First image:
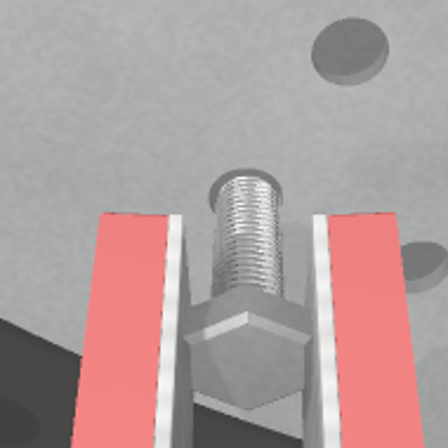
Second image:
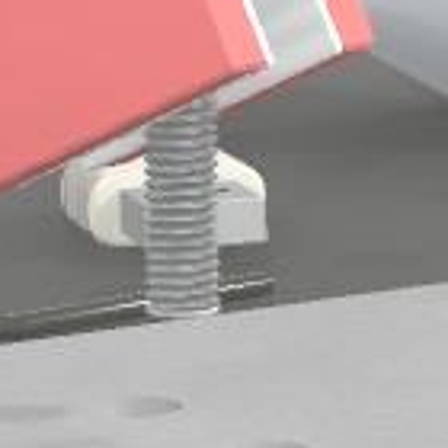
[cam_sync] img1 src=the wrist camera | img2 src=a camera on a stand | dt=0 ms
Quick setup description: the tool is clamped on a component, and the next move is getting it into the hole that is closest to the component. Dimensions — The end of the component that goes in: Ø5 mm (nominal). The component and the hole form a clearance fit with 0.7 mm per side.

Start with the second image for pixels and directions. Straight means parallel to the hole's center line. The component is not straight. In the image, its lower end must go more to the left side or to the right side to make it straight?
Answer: right

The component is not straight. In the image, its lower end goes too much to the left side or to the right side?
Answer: left

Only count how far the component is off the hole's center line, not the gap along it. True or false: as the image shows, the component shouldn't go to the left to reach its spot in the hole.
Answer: False

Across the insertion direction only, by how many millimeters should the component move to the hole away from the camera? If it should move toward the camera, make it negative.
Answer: +2.1 mm
